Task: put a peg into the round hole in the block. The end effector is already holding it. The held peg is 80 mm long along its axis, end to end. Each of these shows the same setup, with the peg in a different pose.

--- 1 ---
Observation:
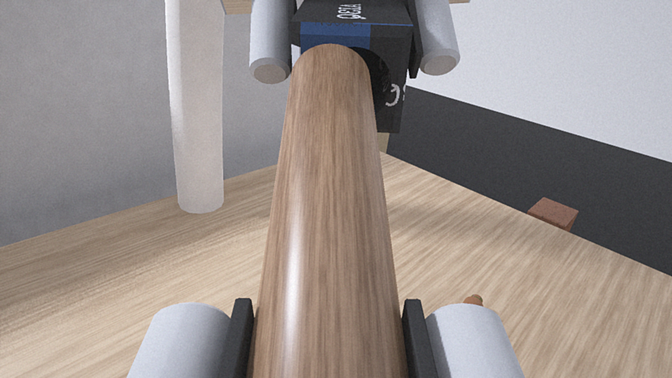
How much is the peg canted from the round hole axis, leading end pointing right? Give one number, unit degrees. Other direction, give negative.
-4
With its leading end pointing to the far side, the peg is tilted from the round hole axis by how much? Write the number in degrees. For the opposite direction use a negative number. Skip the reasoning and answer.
-9
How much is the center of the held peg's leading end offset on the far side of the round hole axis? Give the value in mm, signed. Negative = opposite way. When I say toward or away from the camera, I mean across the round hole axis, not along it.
-1.9
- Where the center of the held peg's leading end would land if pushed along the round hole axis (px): (331, 76)
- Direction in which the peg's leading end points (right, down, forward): [-0.01, -0.71, 0.70]

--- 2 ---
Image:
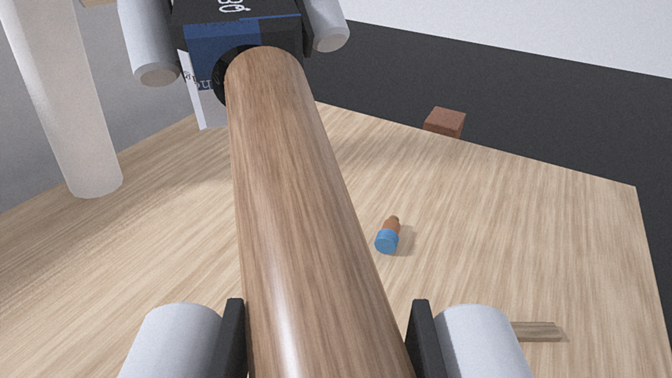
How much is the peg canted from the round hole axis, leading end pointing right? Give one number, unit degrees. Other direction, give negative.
0
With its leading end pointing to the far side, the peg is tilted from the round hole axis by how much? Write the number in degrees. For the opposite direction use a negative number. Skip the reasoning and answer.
0
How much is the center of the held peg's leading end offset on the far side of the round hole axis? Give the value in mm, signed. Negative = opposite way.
-1.6
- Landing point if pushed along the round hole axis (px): (263, 74)
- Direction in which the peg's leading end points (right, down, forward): [-0.24, -0.69, 0.68]

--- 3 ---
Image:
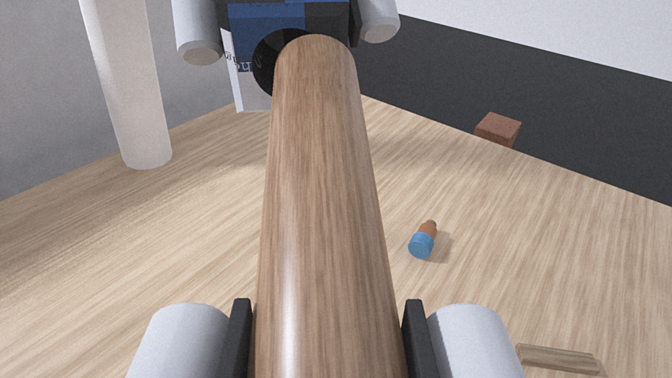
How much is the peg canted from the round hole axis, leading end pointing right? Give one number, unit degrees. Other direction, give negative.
2
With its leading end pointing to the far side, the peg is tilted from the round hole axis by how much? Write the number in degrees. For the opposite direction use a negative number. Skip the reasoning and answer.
-1
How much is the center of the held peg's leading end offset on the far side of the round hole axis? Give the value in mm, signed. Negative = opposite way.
0.1
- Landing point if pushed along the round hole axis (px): (314, 67)
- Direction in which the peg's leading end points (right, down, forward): [-0.06, -0.74, 0.67]

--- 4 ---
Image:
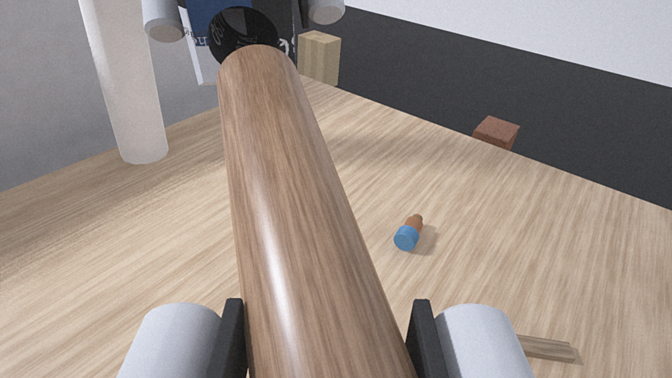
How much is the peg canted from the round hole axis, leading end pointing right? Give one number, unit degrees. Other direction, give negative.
-10
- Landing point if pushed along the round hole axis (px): (262, 43)
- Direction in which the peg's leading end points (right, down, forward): [-0.26, -0.70, 0.67]

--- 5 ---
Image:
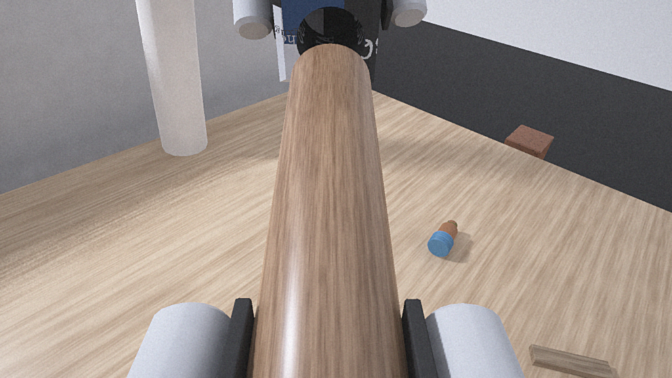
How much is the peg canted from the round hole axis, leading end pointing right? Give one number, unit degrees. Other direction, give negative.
0
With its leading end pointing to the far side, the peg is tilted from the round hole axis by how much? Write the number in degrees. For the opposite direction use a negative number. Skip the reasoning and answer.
0
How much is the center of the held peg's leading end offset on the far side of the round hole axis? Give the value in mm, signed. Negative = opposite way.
0.0
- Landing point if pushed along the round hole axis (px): (330, 42)
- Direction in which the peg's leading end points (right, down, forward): [-0.01, -0.71, 0.70]

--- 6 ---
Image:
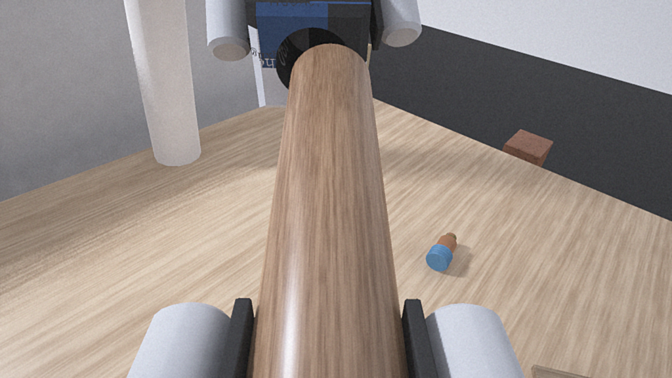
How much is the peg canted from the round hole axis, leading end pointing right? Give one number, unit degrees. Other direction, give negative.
0
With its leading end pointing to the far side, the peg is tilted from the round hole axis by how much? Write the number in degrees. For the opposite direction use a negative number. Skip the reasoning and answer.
0
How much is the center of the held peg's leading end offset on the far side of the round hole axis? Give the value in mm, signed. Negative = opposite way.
0.7
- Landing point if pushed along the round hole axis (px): (330, 69)
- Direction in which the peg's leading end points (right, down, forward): [-0.01, -0.71, 0.70]

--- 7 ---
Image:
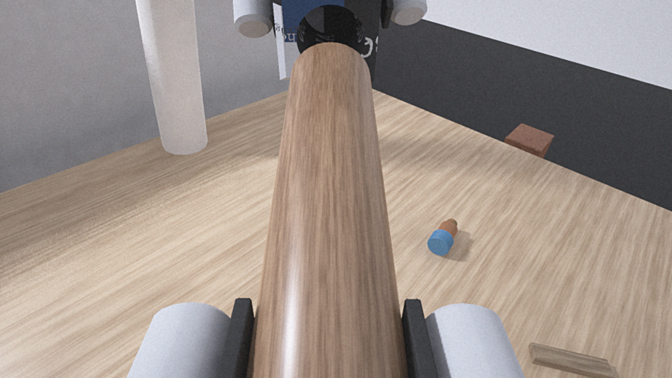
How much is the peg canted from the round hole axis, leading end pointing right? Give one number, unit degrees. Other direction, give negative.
0
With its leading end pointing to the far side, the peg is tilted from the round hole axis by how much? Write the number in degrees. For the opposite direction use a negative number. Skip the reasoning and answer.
0
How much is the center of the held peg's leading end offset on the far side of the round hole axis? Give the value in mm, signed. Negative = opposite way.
-0.1
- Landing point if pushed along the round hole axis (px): (330, 40)
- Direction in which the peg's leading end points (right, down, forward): [0.00, -0.72, 0.70]

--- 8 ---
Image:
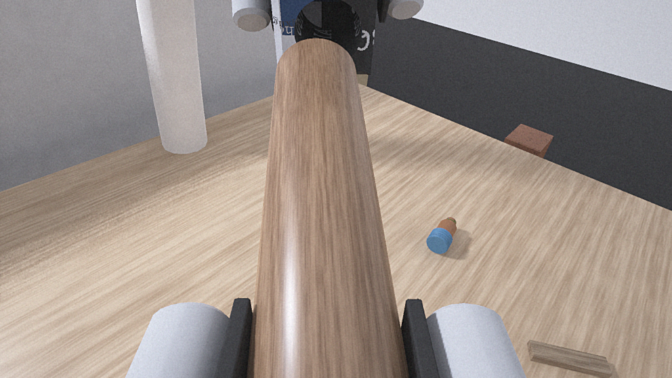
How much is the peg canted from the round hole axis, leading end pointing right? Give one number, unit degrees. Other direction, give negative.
-3
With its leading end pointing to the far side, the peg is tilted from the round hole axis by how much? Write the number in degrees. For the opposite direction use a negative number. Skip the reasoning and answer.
-1
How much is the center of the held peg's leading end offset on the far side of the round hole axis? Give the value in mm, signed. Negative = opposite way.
-0.1
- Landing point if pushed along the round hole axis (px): (318, 32)
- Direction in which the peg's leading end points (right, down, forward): [-0.06, -0.73, 0.69]
